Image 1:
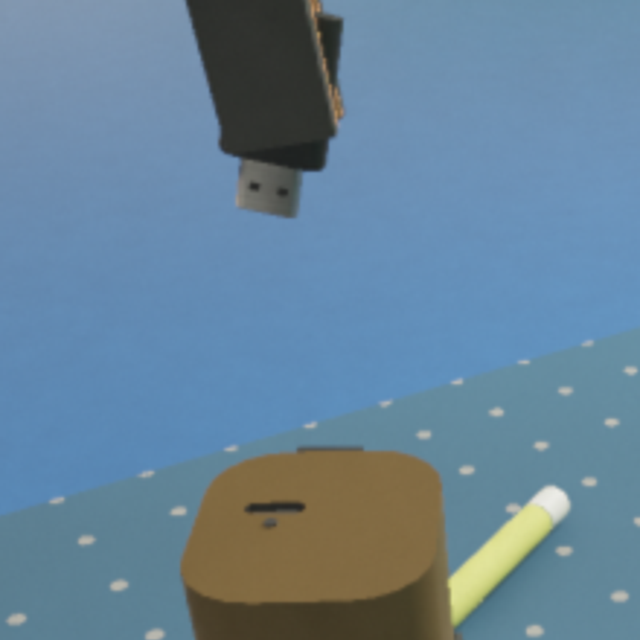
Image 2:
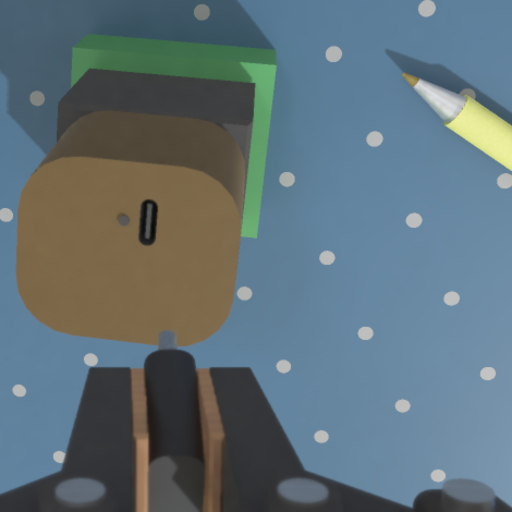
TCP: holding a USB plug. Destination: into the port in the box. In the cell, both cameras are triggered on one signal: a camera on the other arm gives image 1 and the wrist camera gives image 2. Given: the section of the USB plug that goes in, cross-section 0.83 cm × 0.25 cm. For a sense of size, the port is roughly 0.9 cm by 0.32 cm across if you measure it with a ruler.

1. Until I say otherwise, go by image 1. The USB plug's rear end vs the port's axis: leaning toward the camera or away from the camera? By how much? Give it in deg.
Away, 6 degrees
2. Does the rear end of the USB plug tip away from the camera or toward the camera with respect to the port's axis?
Away
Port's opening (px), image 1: [275, 508]
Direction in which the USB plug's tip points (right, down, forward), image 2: [0.00, -0.52, 0.85]
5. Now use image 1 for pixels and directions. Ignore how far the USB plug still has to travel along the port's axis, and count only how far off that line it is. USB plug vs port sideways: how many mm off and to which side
5.1 mm, right
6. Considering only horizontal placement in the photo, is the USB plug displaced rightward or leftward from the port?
It's displaced rightward.
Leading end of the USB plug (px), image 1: [266, 212]
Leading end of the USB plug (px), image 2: [166, 352]
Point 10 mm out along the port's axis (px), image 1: [265, 448]
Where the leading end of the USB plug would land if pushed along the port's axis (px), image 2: [189, 245]
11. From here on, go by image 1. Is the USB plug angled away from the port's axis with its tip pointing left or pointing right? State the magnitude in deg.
Left, 14 degrees
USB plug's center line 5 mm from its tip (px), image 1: [270, 174]
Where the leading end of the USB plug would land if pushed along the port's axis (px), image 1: [305, 480]
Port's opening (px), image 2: [148, 222]
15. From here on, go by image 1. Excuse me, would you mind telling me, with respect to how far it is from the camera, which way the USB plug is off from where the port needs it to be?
Too far from the camera
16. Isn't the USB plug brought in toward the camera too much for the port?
No
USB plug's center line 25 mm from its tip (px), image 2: [174, 490]
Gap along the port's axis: 42.0 mm
